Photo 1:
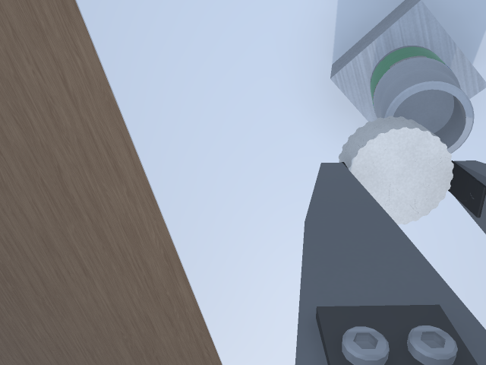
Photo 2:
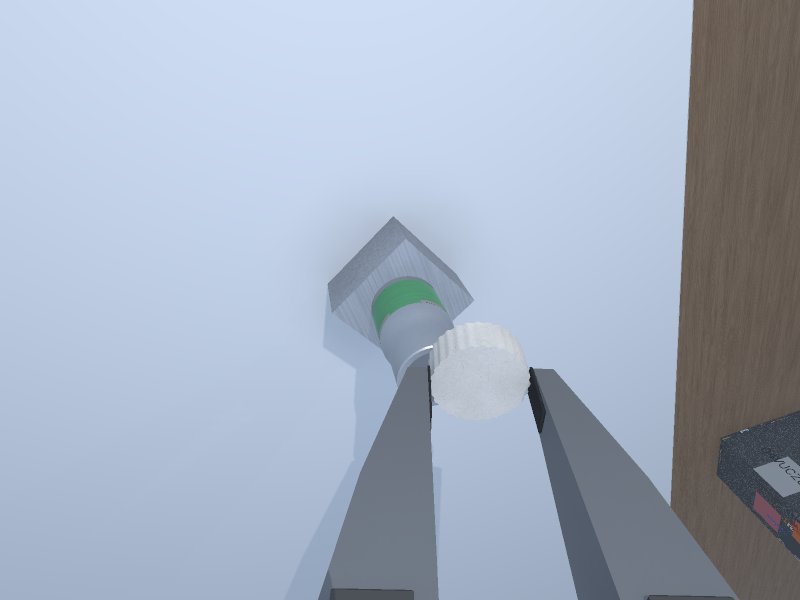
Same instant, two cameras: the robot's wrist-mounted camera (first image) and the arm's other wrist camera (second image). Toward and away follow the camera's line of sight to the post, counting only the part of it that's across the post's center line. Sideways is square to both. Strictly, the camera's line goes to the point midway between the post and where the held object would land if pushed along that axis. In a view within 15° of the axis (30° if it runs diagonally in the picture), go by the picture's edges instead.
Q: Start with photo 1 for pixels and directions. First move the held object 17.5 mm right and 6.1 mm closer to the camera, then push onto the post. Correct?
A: Not yet. Tilt the held object's tail end 12.9 degrees left, pivoting on its leading end. Then make that move, and guide it straight on.
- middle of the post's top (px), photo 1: (427, 123)
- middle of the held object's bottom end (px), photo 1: (386, 164)
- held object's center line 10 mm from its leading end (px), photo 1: (395, 174)
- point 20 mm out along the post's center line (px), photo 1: (438, 145)
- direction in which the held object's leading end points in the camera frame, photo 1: [-0.01, -0.40, 0.92]
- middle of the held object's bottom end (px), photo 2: (475, 359)
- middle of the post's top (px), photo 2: (434, 377)
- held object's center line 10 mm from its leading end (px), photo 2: (478, 377)
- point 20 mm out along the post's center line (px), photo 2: (448, 410)
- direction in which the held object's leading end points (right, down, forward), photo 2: [0.02, -0.54, 0.84]
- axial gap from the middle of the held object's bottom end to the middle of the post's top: 9.0 mm
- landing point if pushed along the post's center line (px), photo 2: (468, 346)
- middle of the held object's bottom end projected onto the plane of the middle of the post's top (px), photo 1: (384, 154)
